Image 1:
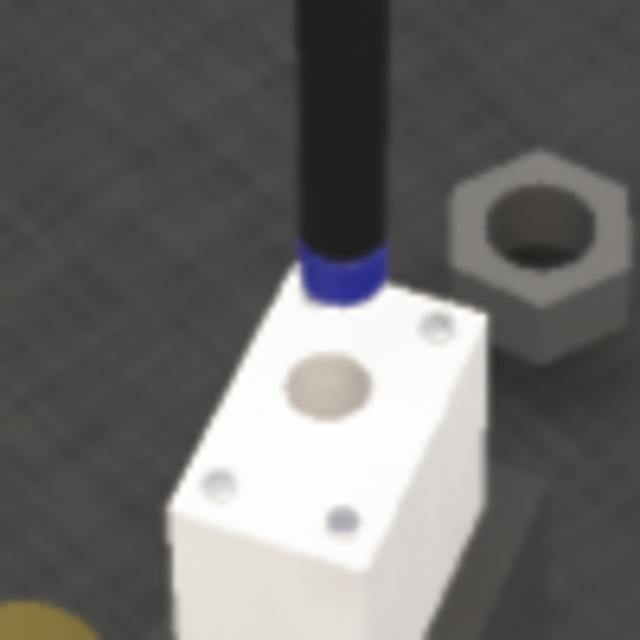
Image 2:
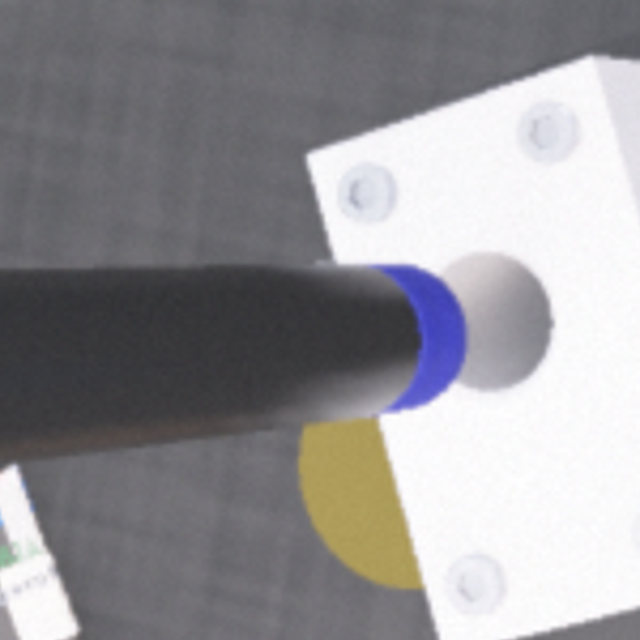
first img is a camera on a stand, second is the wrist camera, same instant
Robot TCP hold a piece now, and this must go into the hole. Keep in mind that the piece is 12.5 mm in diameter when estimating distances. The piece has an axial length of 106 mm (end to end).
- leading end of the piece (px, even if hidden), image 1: (343, 279)
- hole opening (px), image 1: (328, 382)
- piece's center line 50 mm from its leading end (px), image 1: (342, 35)
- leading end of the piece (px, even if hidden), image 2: (402, 336)
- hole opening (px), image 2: (483, 322)
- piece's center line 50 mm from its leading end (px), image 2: (109, 359)
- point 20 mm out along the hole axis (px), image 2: (394, 331)
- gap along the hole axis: 25.9 mm
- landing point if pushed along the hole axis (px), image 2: (517, 323)
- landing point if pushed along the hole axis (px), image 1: (346, 394)
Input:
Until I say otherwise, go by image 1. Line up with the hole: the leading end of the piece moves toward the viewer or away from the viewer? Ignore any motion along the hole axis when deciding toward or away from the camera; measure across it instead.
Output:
away
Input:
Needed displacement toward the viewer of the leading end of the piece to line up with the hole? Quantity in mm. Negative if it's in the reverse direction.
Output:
-2.2
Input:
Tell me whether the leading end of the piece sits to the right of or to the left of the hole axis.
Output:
right
